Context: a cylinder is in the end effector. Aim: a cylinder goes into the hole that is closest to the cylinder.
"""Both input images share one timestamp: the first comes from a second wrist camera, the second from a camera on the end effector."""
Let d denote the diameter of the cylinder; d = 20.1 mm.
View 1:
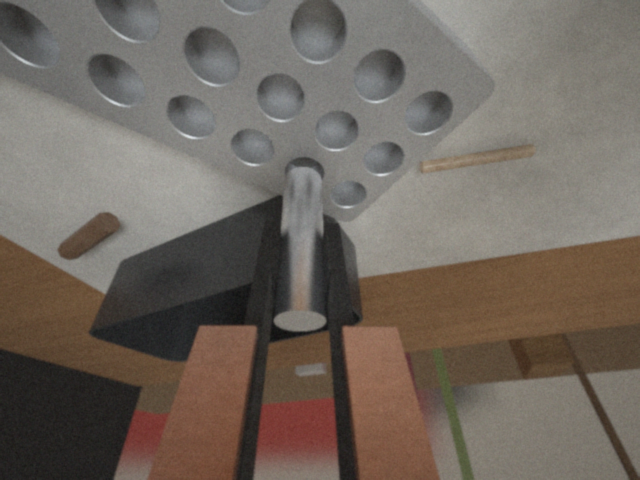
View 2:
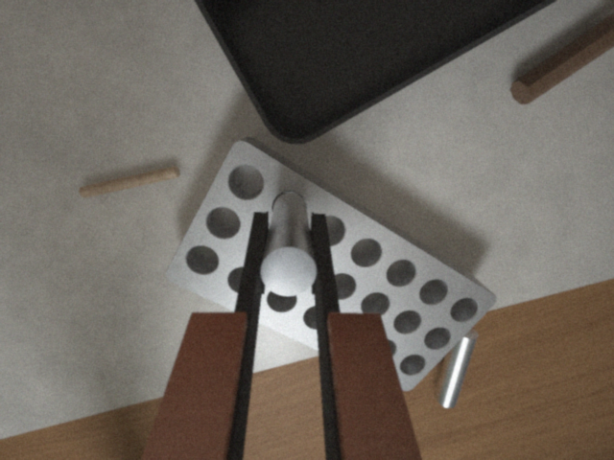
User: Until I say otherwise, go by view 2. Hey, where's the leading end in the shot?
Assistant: (290, 208)
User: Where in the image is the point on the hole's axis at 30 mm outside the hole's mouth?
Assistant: (288, 223)
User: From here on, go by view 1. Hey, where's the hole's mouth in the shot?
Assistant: (304, 173)
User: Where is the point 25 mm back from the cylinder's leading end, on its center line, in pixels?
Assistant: (302, 215)
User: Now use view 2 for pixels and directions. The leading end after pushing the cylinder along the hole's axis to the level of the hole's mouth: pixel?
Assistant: (290, 206)
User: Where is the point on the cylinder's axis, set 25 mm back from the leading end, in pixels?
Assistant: (289, 222)
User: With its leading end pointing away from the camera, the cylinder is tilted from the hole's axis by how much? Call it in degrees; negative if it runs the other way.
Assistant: 0
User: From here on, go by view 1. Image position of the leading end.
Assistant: (303, 181)
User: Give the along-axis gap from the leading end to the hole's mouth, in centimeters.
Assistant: 0.54
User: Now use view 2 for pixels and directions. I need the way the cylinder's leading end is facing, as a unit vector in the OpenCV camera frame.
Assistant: [-0.05, -0.35, 0.93]
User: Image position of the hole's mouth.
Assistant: (289, 207)
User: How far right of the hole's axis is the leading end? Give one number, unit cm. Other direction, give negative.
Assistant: 0.05
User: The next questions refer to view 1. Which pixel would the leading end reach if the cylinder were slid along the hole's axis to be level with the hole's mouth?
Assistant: (303, 174)
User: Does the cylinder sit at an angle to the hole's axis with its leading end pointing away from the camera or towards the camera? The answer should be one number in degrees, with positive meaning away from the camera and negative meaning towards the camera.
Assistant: 0
